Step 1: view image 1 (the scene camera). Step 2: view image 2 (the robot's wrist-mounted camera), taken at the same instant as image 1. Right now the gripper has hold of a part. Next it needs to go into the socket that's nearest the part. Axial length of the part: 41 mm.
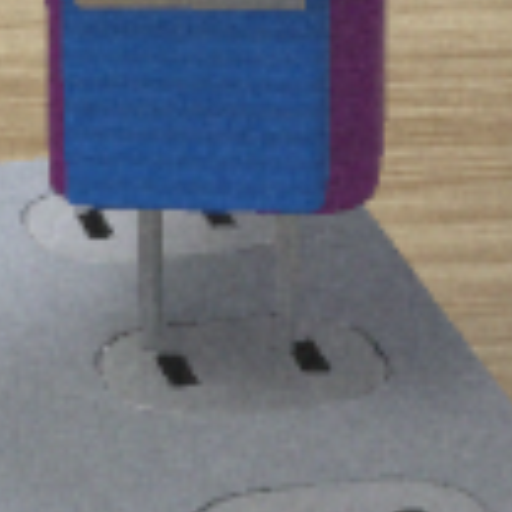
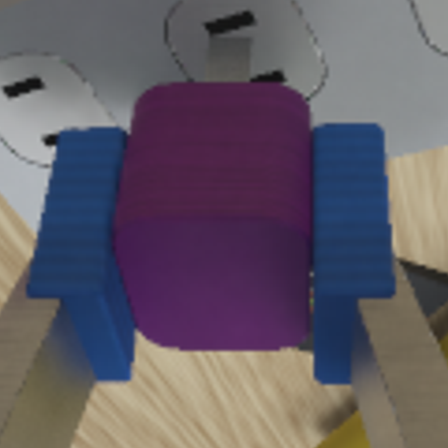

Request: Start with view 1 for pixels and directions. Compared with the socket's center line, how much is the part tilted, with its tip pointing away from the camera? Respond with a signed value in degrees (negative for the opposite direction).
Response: 0
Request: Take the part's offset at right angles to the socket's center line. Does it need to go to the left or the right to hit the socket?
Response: right
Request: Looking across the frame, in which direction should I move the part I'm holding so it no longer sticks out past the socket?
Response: To the right.
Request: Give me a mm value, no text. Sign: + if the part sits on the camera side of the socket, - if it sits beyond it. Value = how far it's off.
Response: -2.3
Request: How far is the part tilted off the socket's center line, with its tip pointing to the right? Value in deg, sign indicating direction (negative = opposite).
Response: 0
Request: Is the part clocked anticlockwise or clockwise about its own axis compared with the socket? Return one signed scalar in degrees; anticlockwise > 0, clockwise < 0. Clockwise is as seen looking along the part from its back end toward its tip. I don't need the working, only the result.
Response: -19
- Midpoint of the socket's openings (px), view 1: [242, 363]
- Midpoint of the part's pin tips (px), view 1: [218, 341]
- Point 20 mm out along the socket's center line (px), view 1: [243, 166]
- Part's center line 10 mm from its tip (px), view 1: [218, 244]
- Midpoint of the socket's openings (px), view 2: [246, 53]
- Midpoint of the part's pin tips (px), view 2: [233, 70]
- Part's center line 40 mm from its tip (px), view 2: [217, 287]
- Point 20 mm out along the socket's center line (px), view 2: [240, 149]
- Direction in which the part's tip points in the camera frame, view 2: [0.01, -0.76, 0.65]
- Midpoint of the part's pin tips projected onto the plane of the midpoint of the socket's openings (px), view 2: [234, 65]
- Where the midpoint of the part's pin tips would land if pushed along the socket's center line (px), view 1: [218, 353]
